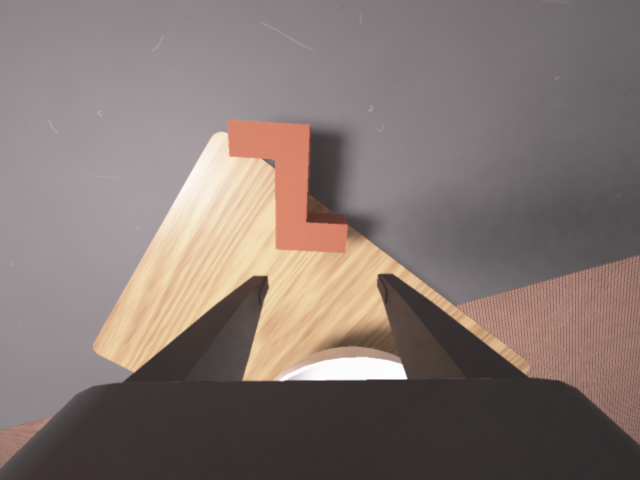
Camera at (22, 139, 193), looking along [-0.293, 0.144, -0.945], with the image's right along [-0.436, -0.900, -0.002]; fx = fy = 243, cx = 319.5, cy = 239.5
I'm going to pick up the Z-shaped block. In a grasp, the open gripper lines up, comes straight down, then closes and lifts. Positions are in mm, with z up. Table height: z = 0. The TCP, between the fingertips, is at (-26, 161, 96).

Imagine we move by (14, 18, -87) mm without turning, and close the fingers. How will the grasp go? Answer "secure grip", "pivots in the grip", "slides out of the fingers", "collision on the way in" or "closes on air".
collision on the way in

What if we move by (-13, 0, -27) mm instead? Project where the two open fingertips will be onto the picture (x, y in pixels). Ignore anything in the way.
(289, 276) and (375, 275)

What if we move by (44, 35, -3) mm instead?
(147, 227) and (261, 225)

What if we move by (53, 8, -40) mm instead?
(221, 173) and (310, 172)

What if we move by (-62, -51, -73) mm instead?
(383, 274) and (446, 273)

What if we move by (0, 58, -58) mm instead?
(214, 273) and (283, 272)

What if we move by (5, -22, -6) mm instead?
(308, 248) and (416, 246)

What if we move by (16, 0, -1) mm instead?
(250, 250) and (362, 248)

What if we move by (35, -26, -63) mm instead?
(296, 174) and (372, 173)
